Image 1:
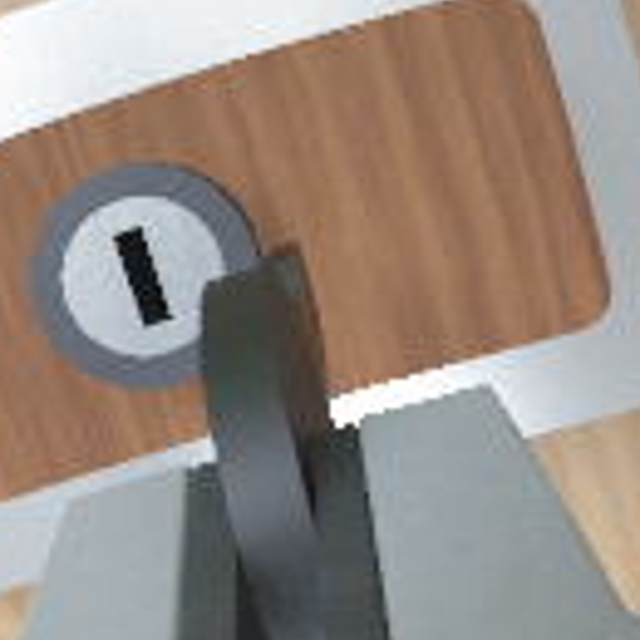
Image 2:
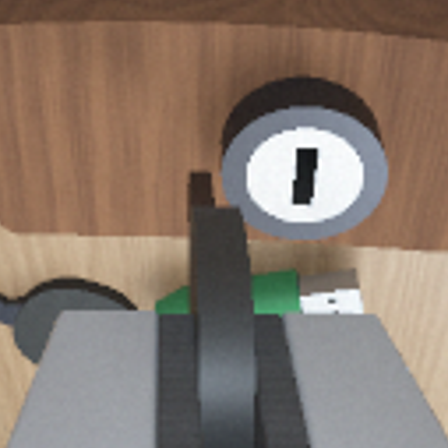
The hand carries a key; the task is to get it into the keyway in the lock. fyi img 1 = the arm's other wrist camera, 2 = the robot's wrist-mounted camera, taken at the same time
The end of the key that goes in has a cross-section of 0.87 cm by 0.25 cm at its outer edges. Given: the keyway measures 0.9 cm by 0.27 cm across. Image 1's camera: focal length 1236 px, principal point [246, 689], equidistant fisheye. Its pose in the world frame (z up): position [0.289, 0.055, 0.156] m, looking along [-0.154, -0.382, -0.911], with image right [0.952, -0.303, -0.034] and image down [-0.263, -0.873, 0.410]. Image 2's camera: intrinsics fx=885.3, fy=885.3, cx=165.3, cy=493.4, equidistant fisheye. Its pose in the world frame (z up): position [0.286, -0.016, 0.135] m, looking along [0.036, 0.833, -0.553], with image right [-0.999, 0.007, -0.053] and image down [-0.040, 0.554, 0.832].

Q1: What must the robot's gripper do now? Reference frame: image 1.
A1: Tilt the key's tail end 16° up in the image, pivoting on its tip. Move the key 13.2 mm left and 2.2 mm down in the image. Then guide it straight in.
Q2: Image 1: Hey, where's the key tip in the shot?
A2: [288, 259]
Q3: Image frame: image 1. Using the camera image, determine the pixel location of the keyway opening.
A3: [142, 277]
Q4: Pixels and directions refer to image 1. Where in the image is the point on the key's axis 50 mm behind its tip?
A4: [318, 620]
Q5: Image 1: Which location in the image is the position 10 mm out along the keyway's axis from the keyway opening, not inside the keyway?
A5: [128, 287]
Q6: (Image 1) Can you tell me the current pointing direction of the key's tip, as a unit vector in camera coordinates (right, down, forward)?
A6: [0.00, -0.65, 0.76]
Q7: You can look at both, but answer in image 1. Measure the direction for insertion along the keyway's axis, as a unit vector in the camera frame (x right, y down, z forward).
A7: [0.03, -0.41, 0.91]
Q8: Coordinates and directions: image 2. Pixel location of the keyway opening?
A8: [304, 177]
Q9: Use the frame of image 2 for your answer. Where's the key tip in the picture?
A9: [198, 197]
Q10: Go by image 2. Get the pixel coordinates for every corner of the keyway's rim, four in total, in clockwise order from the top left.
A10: [297, 147], [319, 148], [311, 205], [290, 204]
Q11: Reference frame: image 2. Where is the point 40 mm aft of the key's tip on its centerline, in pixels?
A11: [213, 382]
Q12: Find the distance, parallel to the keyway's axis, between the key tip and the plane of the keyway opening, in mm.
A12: 7.8 mm
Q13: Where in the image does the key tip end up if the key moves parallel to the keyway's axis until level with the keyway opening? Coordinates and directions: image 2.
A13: [199, 159]
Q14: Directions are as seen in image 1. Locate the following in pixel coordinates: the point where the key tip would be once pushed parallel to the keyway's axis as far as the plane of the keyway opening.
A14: [288, 252]
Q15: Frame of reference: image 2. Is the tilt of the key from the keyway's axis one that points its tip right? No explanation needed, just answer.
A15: No
